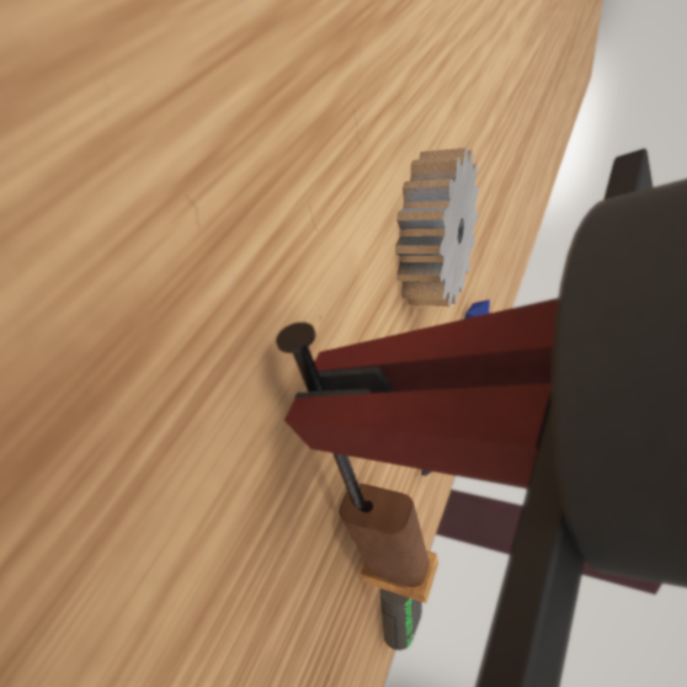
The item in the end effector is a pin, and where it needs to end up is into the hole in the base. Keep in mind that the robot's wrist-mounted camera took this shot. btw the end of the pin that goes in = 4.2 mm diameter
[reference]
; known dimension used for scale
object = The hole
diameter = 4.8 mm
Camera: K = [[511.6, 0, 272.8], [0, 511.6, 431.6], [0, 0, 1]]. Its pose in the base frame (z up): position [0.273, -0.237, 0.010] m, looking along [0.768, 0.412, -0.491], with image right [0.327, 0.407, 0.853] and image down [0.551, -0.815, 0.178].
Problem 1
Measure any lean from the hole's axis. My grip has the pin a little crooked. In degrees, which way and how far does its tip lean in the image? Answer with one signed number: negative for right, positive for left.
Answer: 2°
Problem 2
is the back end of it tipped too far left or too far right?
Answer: right
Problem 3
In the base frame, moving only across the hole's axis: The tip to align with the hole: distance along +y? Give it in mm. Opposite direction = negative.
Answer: 3
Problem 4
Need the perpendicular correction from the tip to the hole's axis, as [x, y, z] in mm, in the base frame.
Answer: [0.0, 2.8, 0.2]
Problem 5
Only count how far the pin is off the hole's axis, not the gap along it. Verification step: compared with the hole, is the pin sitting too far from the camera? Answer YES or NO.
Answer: NO
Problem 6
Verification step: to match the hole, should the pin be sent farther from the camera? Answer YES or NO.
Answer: YES
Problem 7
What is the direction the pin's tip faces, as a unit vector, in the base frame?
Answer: [1.00, -0.07, 0.02]
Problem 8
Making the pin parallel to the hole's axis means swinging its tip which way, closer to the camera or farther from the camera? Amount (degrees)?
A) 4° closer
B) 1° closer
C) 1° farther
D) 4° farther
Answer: D
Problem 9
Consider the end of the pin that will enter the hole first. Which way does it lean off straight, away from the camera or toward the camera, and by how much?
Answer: Toward the camera, 4°
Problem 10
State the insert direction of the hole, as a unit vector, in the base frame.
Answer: [1.00, 0.00, 0.00]
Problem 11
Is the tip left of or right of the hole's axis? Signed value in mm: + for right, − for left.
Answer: -2
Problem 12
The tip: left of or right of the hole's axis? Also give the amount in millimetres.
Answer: Left, 2 mm
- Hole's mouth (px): (366, 506)
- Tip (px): (361, 510)
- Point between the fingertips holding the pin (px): (312, 400)
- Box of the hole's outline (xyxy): [359, 500, 373, 512]
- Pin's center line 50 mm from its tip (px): (326, 417)
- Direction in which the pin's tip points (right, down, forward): [0.31, 0.61, 0.73]
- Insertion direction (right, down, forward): [0.33, 0.55, 0.77]
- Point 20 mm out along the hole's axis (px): (354, 478)
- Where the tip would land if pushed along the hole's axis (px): (363, 513)
